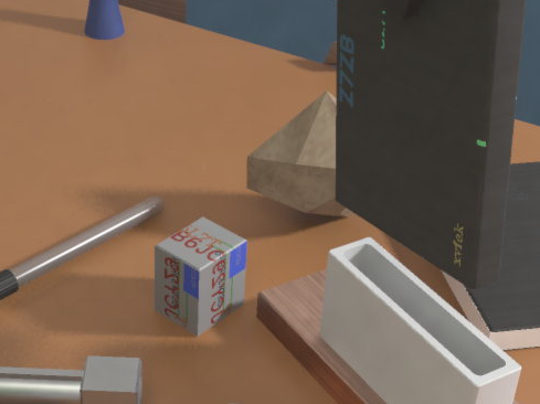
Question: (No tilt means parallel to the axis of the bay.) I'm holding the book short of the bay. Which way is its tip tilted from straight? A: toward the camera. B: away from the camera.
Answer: A
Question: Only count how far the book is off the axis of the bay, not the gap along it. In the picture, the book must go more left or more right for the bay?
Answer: More right
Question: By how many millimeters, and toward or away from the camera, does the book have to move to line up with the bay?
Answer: 9.0 mm toward the camera.
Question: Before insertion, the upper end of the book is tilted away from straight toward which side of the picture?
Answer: Left
